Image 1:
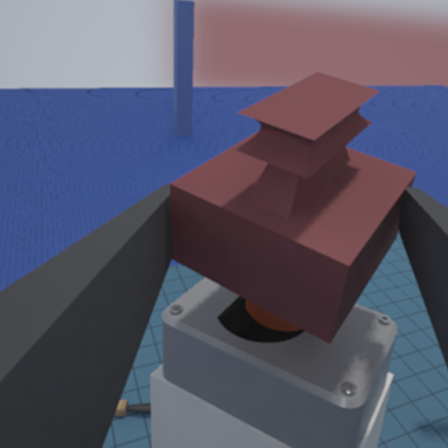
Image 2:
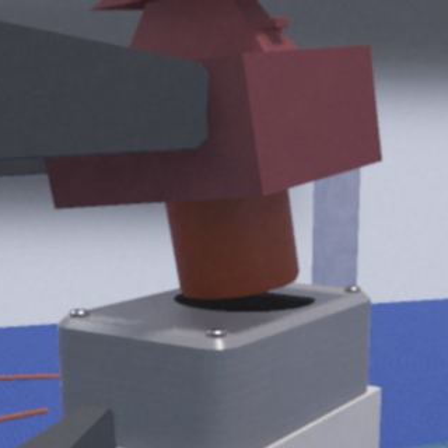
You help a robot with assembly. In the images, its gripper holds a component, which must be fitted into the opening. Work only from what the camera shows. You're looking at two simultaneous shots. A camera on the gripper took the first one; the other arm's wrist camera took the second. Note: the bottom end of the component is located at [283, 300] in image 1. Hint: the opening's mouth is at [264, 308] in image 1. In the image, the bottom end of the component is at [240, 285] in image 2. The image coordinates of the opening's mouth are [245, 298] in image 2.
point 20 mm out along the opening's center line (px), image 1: [268, 262]
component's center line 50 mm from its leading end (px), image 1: [302, 185]
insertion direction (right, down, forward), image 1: [-0.09, 0.93, 0.37]
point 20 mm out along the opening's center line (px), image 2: [245, 220]
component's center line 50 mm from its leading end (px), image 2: [208, 76]
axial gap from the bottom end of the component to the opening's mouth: 4.6 mm
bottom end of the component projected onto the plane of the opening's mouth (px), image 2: [240, 303]
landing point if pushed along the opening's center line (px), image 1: [282, 310]

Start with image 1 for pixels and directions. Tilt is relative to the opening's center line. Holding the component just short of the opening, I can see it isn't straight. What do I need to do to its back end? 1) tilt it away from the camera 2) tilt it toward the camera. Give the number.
1

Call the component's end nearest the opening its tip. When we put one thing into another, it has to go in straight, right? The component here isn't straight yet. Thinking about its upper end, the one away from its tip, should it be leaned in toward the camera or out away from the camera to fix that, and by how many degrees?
Out away from the camera, 8 degrees.

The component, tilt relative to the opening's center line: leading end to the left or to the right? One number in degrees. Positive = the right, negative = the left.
-2

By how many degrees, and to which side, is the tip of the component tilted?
2° to the left

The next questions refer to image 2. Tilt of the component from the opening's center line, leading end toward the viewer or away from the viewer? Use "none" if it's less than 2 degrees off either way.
none

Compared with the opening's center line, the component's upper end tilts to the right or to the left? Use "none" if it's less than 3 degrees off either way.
left

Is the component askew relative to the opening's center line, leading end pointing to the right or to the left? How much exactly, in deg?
right, 9 degrees
